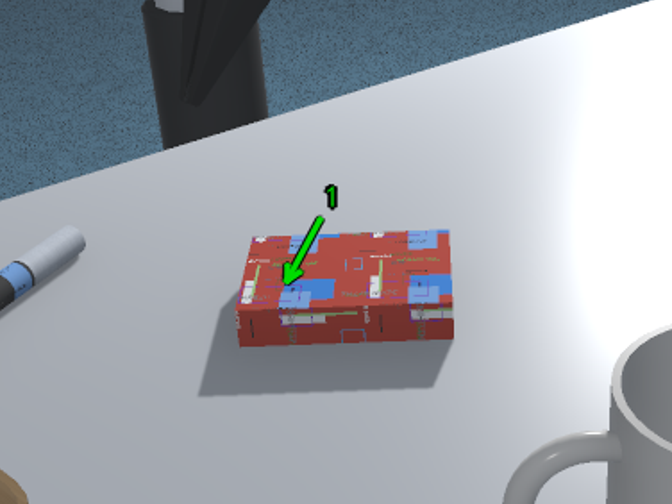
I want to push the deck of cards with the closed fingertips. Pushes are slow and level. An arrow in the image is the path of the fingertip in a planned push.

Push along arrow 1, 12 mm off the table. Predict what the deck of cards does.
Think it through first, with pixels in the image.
The push goes from [320, 219] to [287, 281].
In the image, it goes mostly down.
The center of mass is at [348, 285].
The push's line passes left of the center of mass.
Pushing down, left of the center of mass, turns it counterclockwise.
Answer: It slides, and turns counterclockwise by about 30° (seen from above).
